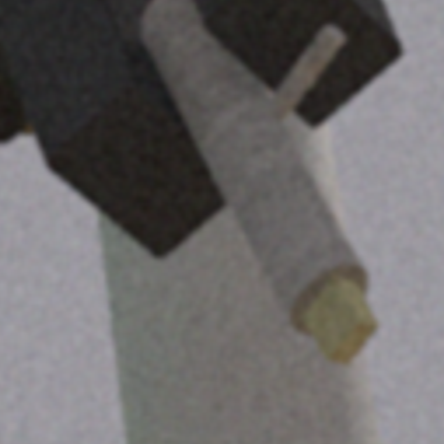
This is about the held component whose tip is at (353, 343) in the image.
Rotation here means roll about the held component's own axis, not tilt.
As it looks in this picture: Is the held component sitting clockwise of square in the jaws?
no
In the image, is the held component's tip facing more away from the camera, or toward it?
toward
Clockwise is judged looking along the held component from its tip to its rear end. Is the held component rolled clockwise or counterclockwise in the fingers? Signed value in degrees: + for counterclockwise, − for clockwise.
16
